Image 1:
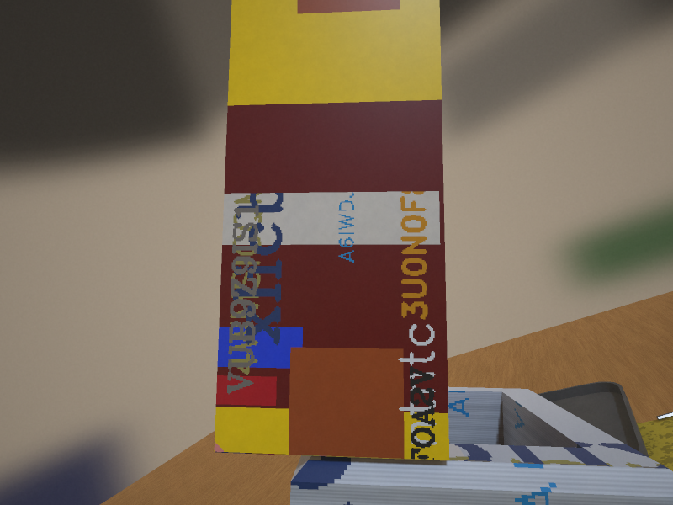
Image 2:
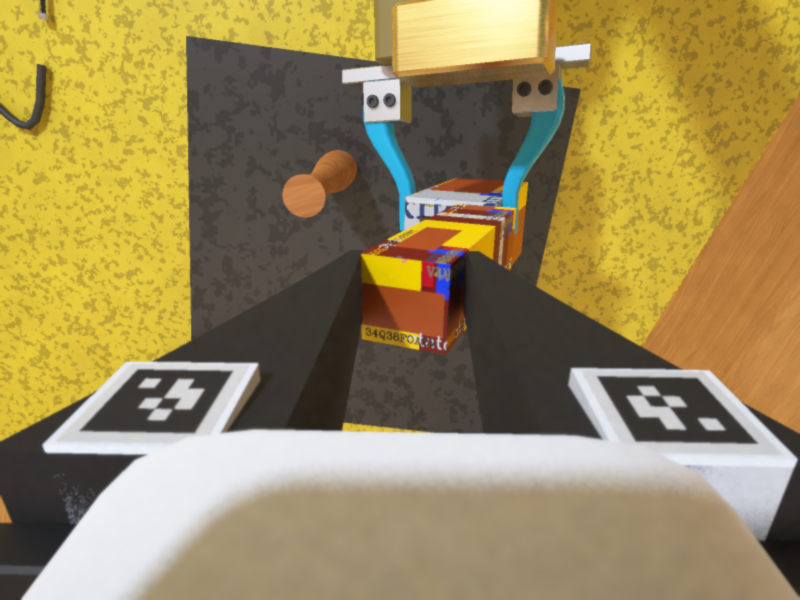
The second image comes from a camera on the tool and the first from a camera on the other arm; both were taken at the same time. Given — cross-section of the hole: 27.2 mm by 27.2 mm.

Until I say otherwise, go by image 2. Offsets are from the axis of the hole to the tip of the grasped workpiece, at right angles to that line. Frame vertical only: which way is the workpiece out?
Toward the top
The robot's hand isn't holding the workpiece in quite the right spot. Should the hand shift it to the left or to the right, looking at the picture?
It should shift it to the left.
